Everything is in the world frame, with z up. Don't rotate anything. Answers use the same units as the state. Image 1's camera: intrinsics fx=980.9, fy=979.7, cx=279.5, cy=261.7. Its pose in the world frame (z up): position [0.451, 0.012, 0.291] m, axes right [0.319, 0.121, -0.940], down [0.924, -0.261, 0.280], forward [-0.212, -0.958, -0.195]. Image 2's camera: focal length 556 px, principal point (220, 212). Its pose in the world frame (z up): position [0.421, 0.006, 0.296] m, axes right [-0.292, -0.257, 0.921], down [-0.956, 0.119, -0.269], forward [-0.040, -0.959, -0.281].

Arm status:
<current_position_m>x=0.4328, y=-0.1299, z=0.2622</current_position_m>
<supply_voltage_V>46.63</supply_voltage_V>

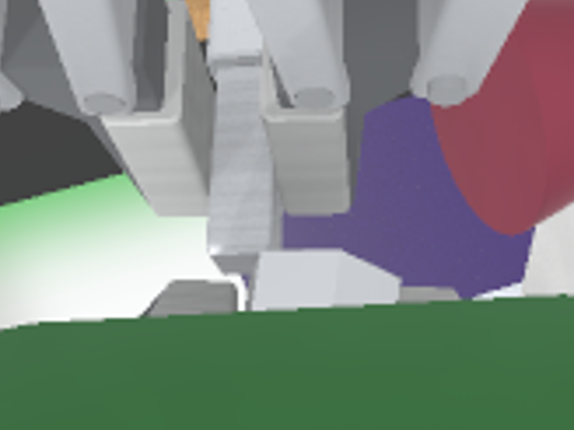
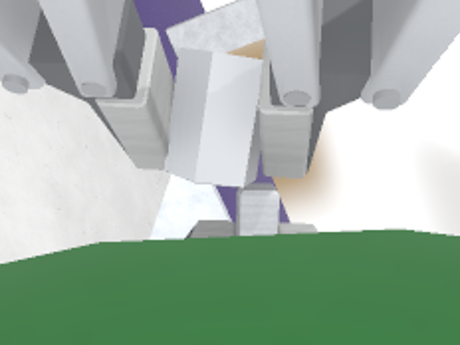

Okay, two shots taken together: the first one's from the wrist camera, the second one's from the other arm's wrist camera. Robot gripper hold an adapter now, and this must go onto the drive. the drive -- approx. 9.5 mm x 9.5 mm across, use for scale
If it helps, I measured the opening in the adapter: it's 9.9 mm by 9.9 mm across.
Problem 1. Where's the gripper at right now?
x=0.4328, y=-0.1299, z=0.2622
